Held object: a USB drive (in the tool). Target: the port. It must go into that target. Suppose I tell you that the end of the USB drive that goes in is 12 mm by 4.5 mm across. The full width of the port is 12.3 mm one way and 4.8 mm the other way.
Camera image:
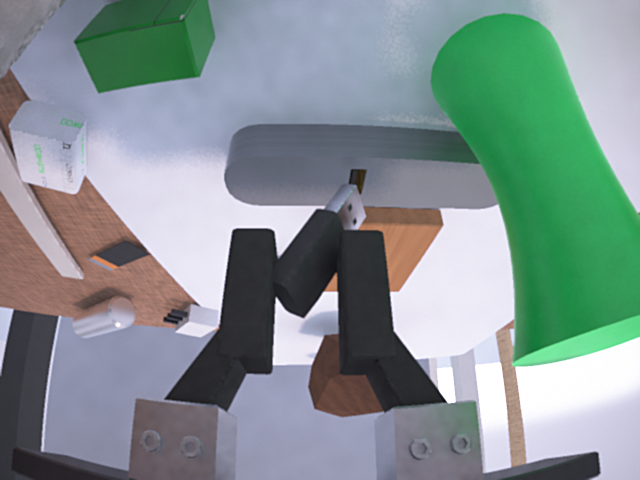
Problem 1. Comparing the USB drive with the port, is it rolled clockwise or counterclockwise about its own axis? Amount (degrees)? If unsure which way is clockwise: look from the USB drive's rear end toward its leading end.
counterclockwise, 24 deg
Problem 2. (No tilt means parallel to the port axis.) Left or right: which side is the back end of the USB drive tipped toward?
Left
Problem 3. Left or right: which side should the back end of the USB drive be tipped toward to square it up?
Right
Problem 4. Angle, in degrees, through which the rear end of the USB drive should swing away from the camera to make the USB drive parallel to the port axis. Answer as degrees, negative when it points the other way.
10
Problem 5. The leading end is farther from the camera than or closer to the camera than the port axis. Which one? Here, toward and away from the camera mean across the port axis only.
closer
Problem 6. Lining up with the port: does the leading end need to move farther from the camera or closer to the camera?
farther
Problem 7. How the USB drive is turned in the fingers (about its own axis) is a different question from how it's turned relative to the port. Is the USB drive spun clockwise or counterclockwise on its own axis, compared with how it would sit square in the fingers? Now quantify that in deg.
counterclockwise, 23 deg
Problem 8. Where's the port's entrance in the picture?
(356, 182)
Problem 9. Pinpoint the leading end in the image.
(354, 200)
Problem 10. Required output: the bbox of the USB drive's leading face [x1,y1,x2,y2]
[342, 182, 366, 216]
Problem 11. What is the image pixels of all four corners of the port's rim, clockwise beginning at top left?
(350, 168), (367, 169), (361, 194), (346, 194)
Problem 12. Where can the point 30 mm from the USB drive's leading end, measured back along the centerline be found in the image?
(298, 280)
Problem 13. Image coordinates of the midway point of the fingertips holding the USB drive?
(307, 246)
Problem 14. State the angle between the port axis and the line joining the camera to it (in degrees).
52 deg
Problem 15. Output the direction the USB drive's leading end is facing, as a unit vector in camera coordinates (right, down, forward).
[0.50, -0.72, 0.48]
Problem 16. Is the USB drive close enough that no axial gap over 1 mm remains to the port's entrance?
no
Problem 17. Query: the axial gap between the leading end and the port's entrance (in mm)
8 mm
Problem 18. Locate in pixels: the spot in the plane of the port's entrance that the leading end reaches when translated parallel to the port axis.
(353, 177)
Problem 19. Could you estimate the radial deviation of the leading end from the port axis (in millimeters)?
2 mm
